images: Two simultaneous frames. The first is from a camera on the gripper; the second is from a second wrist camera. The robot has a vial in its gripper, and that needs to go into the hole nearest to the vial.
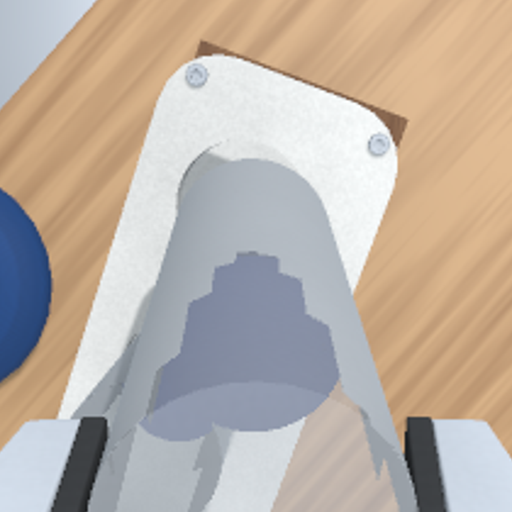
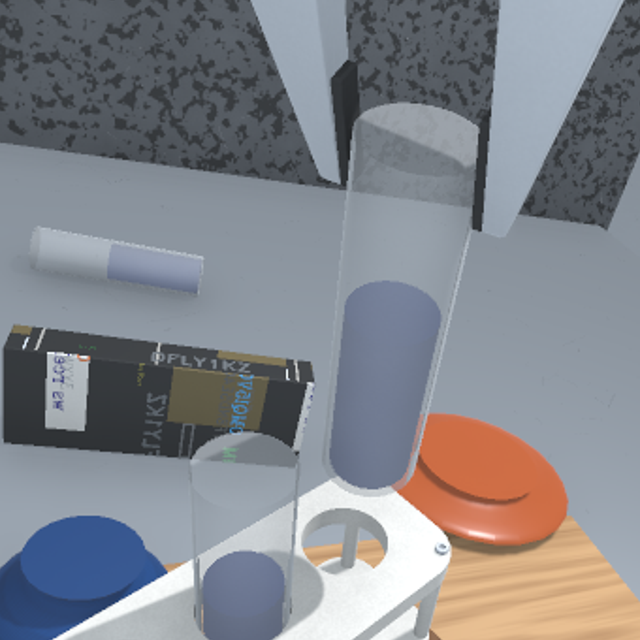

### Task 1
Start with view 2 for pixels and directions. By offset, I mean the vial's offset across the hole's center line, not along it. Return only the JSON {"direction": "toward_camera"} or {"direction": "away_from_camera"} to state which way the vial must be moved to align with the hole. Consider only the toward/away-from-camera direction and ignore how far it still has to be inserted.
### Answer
{"direction": "away_from_camera"}
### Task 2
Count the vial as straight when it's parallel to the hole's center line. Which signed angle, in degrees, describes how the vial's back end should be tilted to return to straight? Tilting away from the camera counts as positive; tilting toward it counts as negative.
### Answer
+8°
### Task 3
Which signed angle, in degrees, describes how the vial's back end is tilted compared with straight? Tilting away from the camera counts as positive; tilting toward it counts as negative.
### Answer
-8°
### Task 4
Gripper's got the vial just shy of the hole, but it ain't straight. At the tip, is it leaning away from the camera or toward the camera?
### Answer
Away
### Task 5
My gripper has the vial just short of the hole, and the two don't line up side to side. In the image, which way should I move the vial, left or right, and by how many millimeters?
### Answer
Left, 3.4 mm
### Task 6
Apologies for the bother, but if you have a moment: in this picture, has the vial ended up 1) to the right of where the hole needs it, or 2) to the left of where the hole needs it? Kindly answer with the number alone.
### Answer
1
